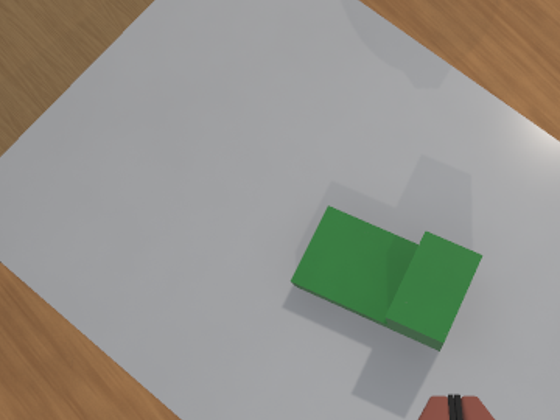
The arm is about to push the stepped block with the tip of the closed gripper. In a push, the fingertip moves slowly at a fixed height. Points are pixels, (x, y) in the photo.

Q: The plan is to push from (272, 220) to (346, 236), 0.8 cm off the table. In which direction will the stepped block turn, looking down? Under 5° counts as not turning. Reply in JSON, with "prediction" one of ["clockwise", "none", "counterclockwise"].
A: {"prediction": "clockwise"}

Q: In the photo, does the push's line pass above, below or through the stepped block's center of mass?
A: Above it

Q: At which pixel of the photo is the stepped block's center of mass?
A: (402, 283)

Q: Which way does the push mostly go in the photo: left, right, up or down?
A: right
